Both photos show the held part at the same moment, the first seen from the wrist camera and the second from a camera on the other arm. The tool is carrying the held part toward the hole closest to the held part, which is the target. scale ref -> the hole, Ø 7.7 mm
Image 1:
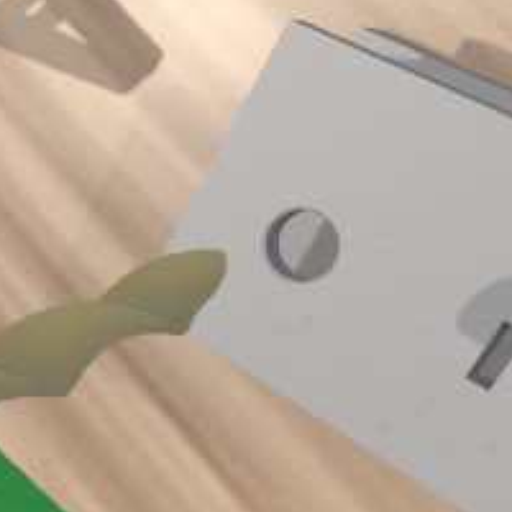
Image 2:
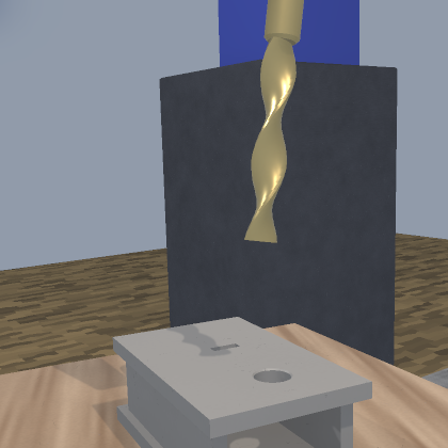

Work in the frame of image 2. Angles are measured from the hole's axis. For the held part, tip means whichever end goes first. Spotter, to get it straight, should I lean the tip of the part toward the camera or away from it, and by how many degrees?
Away from the camera, 8°
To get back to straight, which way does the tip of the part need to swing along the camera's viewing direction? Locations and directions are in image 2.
Away from the camera
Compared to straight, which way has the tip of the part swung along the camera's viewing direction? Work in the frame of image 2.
Toward the camera
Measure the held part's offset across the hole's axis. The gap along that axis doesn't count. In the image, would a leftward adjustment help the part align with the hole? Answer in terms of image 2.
No
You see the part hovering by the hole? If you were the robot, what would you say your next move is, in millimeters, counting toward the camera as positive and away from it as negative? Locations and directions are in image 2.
+2.9 mm
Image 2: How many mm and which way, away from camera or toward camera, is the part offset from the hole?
2.9 mm away from the camera.
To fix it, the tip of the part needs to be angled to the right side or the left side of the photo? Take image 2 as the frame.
It needs to be angled to the right side.
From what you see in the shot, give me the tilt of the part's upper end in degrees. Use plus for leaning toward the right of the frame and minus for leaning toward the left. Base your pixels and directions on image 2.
7°
